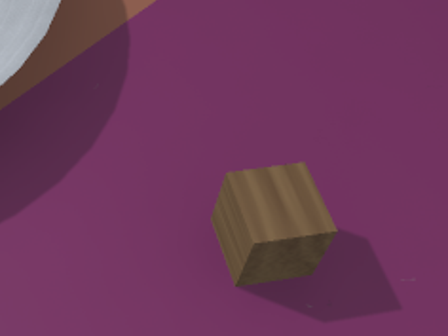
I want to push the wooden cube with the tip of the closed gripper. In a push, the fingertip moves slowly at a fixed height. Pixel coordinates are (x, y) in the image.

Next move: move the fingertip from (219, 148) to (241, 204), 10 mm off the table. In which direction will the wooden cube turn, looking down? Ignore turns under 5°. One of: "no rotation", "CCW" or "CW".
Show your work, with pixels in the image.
In the image, it goes mostly down.
The center of mass is at (269, 224).
The push's line passes left of the center of mass.
Pushing down, left of the center of mass, turns it counterclockwise.
Answer: CCW
